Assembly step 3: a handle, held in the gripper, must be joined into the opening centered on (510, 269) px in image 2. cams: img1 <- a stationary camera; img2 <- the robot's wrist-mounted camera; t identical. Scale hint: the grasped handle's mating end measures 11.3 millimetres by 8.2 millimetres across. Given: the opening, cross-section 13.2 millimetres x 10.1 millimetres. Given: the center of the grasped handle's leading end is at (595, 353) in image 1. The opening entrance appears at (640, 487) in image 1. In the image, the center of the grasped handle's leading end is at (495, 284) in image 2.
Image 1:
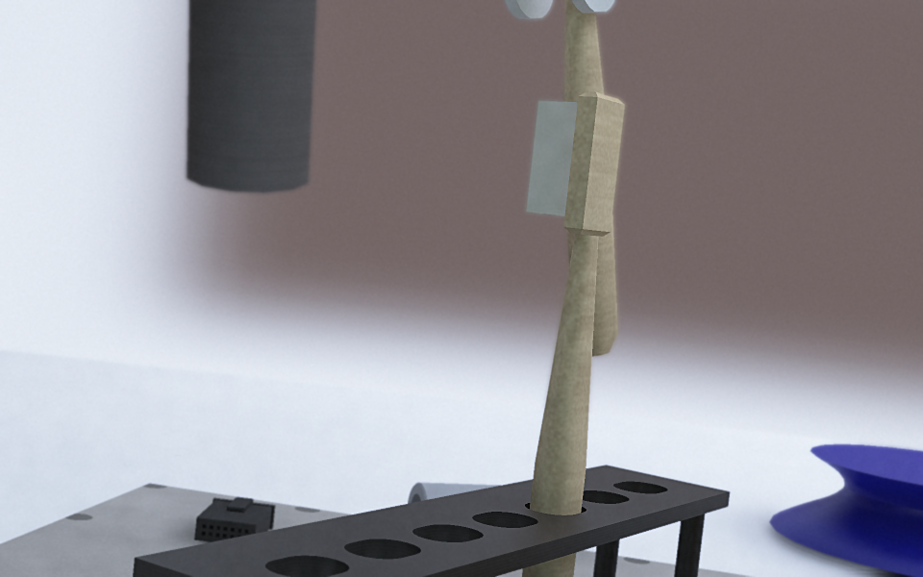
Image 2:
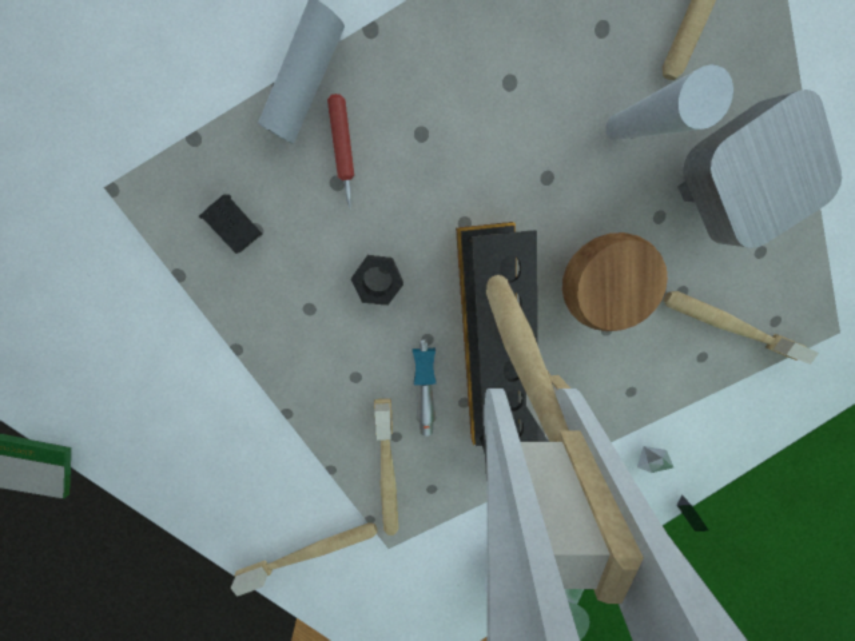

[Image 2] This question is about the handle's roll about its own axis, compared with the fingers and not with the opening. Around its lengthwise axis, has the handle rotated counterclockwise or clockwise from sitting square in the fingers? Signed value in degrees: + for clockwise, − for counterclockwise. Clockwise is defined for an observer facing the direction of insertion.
0
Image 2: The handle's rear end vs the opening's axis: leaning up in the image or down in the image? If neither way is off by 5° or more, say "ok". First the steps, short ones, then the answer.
Leading end at (495, 284)
50 mm back along its center line: (523, 350)
If it were straight, that would be at (539, 322)
The difference has a component of 28.4 px down in the image
At about 3.27 px/mm, that's 28.4 / 3.27 = 8.7 mm
Its rear end leans asin(8.7 / 50) = 10° that way, so its leading end points up in the image
=> down
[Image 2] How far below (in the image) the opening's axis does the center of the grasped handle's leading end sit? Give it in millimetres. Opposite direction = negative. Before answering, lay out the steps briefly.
Leading end at (495, 284), opening at (510, 269)
Gap along the axis ≈ 26.4 mm
Pushed straight in, it lands at (481, 272)
Its miss has a component of 3.1 px down in the image
Scale that way ≈ 2.07 px/mm
Offset = 3.1 / 2.07 = 1.5 mm
=> 1.5
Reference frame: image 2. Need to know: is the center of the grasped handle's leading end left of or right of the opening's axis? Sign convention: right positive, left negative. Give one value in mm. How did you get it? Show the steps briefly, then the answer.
Leading end at (495, 284), opening at (510, 269)
Gap along the axis ≈ 26.4 mm
Pushed straight in, it lands at (481, 272)
Its miss has a component of 28.7 px left
Scale that way ≈ 2.05 px/mm
Offset = 28.7 / 2.05 = 14.0 mm
=> -14.0
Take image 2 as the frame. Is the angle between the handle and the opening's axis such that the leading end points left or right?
right
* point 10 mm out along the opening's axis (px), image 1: (646, 440)
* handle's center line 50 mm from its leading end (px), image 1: (585, 119)
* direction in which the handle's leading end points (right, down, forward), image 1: [0.06, 0.99, 0.14]
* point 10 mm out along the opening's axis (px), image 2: (516, 273)
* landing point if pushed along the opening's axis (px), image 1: (582, 474)
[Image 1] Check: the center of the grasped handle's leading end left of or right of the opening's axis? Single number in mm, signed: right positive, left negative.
-12.6
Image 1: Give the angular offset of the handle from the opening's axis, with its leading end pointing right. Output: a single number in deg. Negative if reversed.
9
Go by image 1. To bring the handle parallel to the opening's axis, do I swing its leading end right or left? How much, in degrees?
left, 9°
